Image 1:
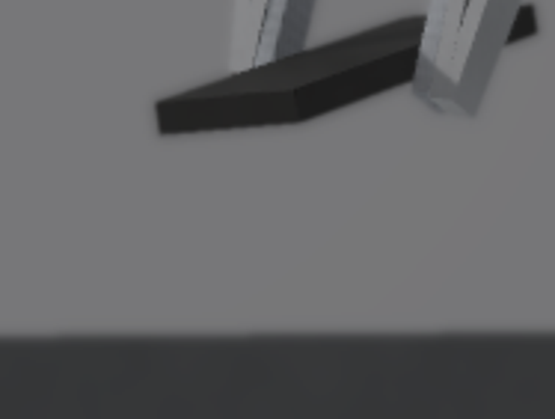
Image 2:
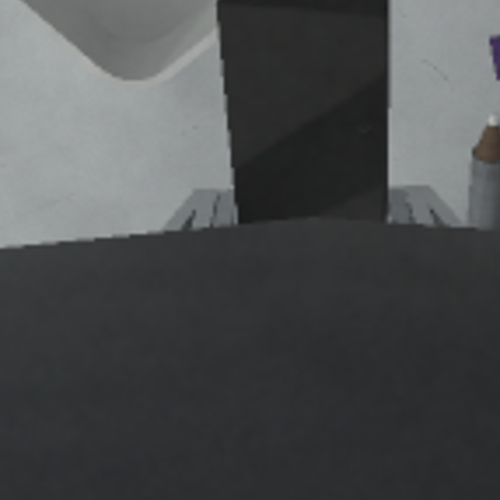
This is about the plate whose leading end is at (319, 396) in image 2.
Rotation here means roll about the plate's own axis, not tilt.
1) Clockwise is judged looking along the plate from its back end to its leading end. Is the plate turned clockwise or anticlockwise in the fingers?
clockwise
